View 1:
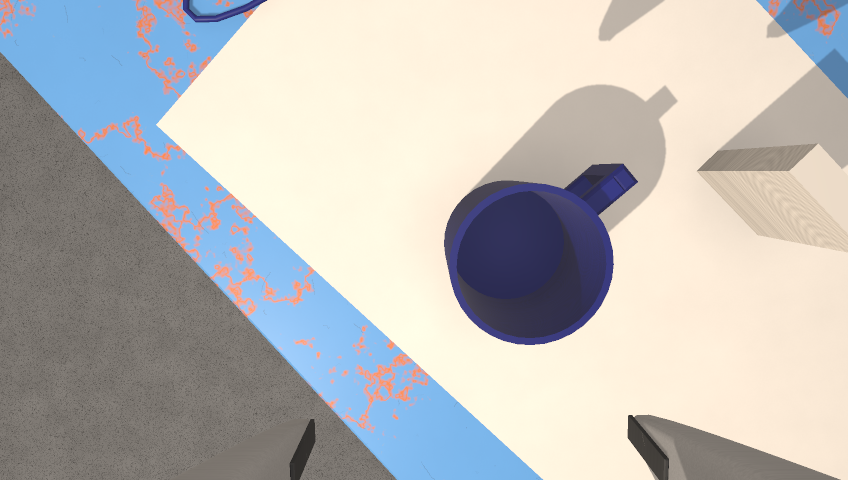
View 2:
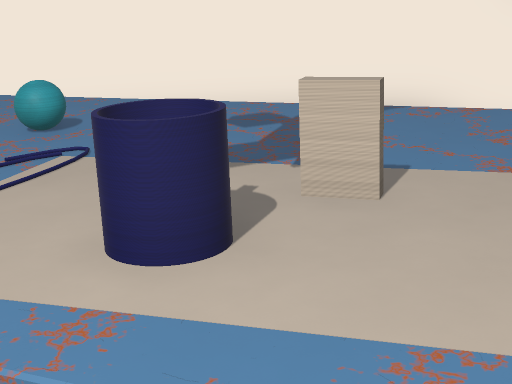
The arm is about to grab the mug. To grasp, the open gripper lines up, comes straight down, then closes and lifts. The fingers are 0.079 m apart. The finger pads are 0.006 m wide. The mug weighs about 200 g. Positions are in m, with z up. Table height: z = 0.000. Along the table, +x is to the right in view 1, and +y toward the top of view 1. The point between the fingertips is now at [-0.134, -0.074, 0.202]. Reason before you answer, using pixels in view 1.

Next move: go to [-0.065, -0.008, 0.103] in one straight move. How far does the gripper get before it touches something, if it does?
Path of the gripper's tip: [470, 428] to [618, 167]
Height above the table: 0.202 m to 0.103 m
Nothing is in the way.
Answer: All the way
